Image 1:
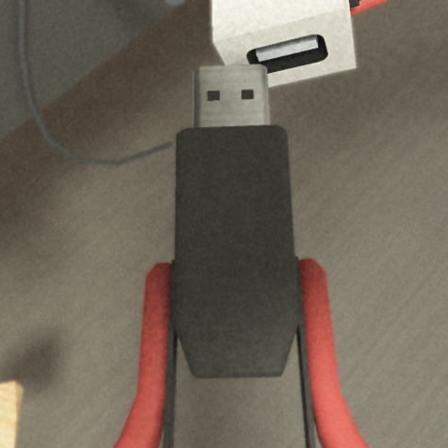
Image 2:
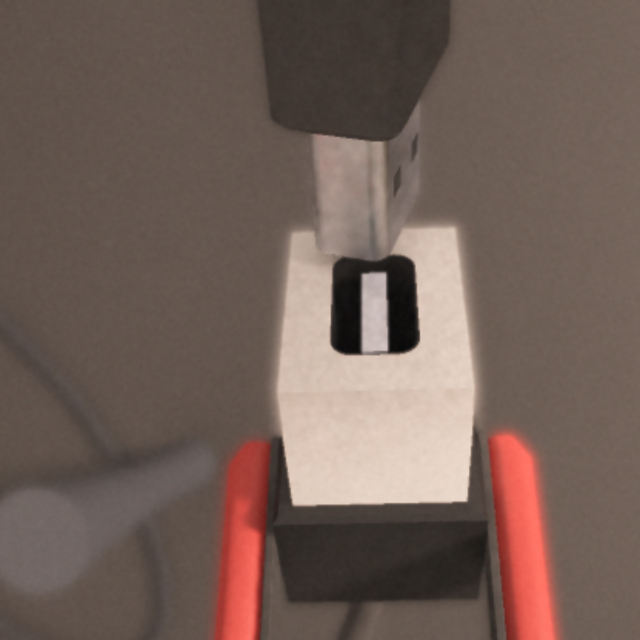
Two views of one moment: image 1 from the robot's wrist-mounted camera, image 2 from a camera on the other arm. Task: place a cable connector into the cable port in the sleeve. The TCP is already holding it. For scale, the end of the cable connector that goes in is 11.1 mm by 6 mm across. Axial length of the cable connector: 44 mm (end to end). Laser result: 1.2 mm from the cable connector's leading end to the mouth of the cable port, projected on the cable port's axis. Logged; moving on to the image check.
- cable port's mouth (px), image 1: [287, 55]
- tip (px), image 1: [230, 76]
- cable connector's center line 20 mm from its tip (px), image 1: [233, 198]
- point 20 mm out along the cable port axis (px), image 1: [295, 179]
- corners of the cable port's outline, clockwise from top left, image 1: [243, 51], [322, 31], [329, 59], [255, 76]
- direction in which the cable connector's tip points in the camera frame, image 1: [-0.02, -0.95, 0.32]
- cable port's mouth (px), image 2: [374, 301]
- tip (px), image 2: [369, 218]
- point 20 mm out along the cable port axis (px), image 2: [364, 29]
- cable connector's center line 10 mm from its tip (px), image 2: [365, 99]
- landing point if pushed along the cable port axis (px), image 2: [370, 230]
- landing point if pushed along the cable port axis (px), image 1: [230, 70]
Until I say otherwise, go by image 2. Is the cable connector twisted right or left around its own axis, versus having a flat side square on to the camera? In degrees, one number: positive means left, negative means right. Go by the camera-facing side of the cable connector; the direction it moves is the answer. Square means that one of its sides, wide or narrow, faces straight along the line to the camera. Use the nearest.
18
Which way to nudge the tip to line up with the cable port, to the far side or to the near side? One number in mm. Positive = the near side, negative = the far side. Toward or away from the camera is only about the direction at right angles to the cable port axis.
8.9
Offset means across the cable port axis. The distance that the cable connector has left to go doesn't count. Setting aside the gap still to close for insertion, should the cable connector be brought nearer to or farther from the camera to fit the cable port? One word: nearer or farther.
nearer
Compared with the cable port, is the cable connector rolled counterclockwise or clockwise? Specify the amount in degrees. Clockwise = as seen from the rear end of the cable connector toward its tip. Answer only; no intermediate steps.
17° clockwise
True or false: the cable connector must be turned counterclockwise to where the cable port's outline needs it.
True
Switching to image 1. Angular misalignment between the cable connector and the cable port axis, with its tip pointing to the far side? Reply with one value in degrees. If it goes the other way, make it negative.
0
